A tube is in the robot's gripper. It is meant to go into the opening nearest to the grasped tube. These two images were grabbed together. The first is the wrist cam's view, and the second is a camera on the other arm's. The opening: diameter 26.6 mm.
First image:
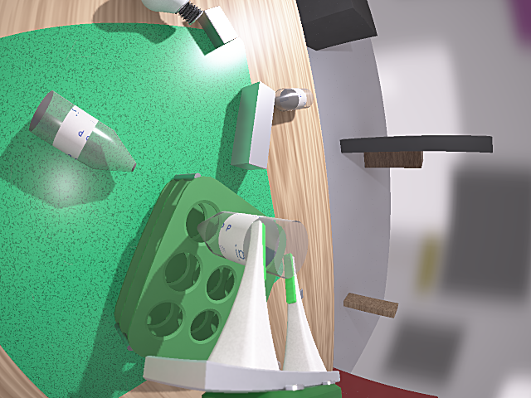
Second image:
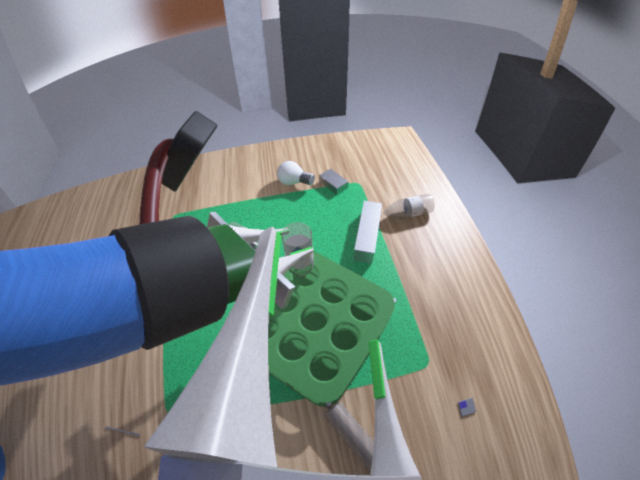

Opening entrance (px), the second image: (305, 274)

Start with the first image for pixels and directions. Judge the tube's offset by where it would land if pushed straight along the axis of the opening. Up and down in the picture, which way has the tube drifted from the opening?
Down
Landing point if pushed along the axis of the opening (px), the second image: (301, 276)
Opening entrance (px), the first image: (204, 223)
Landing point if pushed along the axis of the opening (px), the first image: (200, 227)
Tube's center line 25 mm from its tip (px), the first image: (225, 234)
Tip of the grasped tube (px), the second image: (301, 276)
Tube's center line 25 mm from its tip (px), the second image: (300, 263)

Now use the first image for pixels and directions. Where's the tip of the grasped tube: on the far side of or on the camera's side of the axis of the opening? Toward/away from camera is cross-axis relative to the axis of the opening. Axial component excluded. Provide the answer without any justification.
Camera's side

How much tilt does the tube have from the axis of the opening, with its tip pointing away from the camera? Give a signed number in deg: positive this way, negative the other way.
0.0
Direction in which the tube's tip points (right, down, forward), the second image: [0.01, 0.59, 0.81]
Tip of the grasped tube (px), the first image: (201, 227)
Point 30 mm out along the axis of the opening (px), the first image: (234, 230)
